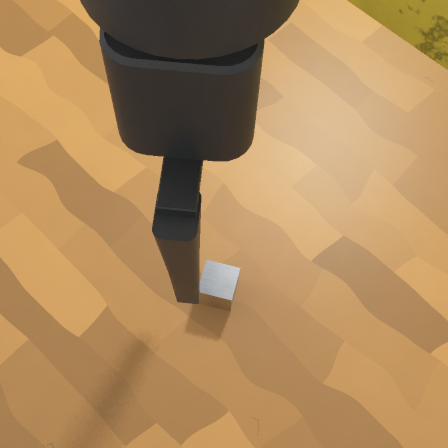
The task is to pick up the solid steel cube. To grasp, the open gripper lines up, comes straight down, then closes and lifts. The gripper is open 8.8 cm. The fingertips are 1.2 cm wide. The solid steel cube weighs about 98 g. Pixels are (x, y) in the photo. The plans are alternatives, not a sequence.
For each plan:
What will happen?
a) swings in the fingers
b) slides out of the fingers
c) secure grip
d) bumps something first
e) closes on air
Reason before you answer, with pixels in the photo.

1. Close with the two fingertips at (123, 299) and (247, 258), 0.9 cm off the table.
Way in: clear.
The fingers overlap it by 1.4 cm from their tips.
They meet a corner or a slope.
That's too steep for friction to hold.
Answer: b

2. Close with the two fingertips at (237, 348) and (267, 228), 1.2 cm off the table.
Way in: clear.
Between the pads: nothing. They close 0.4 cm to the side of it.
Answer: e
